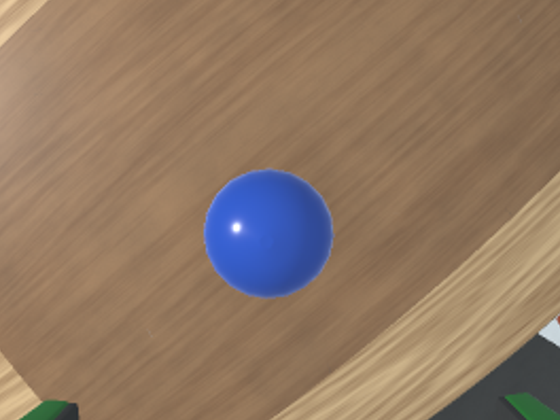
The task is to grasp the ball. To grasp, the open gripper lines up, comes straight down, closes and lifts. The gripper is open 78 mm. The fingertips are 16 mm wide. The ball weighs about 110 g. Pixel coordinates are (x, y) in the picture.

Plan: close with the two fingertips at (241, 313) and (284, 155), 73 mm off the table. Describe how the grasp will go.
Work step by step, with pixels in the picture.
Way in: clear.
Between the pads: nothing. They close 3 mm short of it.
Answer: The fingers miss it, and close on air.
